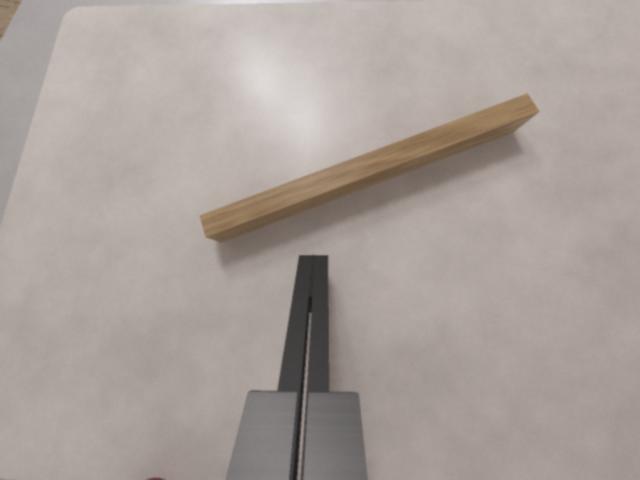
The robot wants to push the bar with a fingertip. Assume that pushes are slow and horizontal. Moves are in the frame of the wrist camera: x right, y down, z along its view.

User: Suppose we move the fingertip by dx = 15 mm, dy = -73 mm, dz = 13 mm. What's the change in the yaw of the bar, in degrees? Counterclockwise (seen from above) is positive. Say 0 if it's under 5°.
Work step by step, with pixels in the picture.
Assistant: The push goes from [314, 262] to [334, 164].
In the picture, it goes mostly up.
The center of mass is at [369, 170].
The push's line passes left of the center of mass.
Pushing up, left of the center of mass, turns it clockwise.
Answer: -13
